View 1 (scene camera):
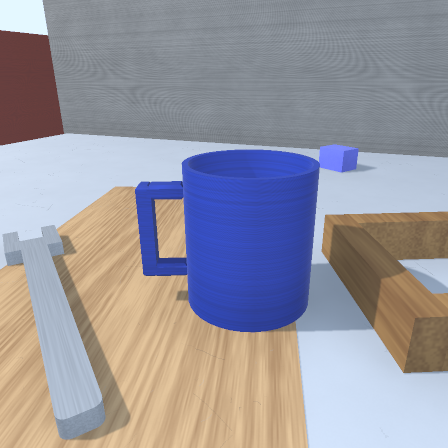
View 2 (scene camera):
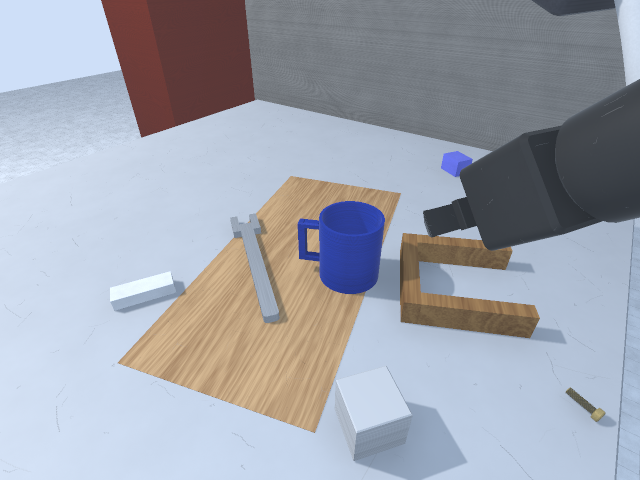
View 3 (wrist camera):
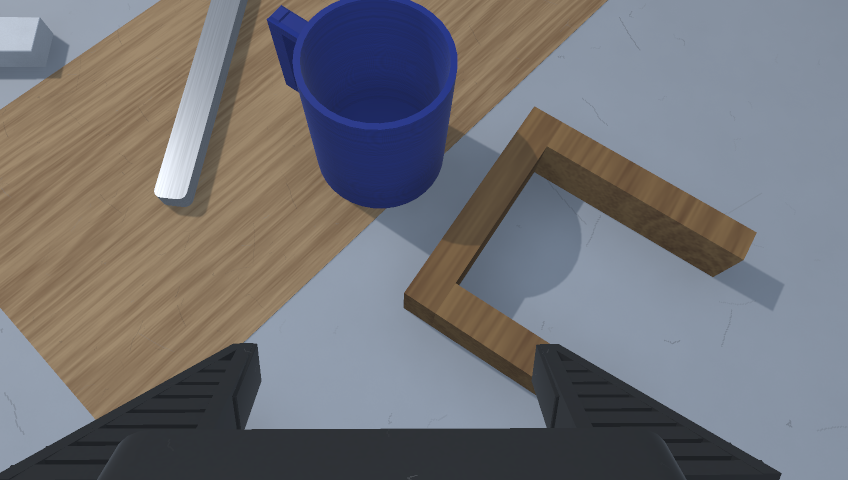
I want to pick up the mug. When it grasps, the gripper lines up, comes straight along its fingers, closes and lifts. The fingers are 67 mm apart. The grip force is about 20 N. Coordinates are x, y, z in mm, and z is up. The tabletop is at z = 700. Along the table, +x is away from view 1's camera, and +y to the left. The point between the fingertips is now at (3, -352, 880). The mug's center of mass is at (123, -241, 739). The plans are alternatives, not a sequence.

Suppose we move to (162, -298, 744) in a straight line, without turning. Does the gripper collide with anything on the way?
Yes

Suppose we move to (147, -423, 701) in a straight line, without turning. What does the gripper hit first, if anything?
The U-shaped block

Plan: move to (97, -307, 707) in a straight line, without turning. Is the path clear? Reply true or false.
false
